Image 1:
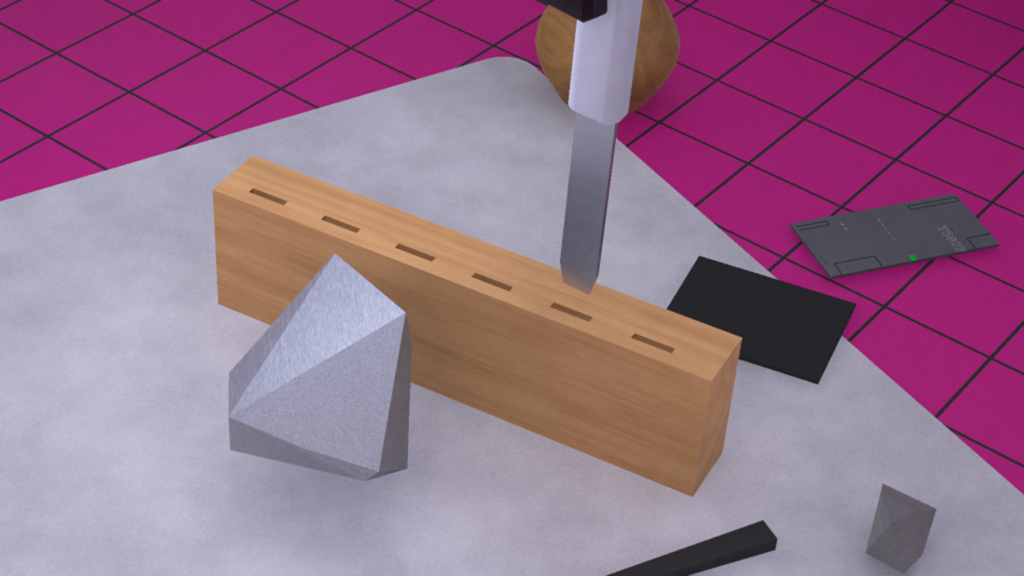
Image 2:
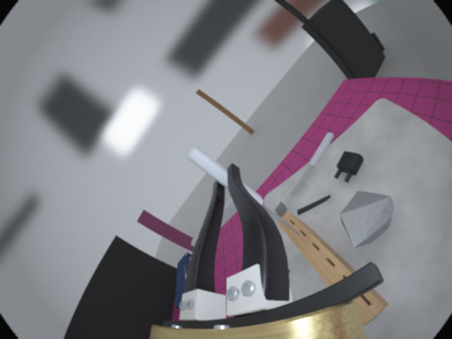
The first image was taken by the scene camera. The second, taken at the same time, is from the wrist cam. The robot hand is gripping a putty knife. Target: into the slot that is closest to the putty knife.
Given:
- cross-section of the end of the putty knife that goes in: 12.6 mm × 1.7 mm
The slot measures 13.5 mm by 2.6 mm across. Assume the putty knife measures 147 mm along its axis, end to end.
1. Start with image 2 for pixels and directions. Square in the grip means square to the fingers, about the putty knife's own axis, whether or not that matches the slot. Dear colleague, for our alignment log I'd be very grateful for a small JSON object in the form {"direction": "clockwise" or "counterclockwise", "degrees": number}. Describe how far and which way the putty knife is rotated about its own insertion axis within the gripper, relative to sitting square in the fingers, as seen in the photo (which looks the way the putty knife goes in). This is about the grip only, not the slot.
{"direction": "counterclockwise", "degrees": 15}
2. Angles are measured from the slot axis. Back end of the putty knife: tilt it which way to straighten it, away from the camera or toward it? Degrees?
Toward the camera, 2°
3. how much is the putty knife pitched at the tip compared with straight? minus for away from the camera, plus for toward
+2°
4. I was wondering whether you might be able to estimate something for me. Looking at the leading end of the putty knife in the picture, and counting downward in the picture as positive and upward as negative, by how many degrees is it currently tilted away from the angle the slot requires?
+4°
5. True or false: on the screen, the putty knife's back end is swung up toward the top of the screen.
True
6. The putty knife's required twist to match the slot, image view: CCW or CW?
CCW
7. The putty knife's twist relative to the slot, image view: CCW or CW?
CW
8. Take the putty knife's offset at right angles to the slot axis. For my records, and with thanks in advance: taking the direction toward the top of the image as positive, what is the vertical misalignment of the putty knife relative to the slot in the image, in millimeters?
-2.7 mm
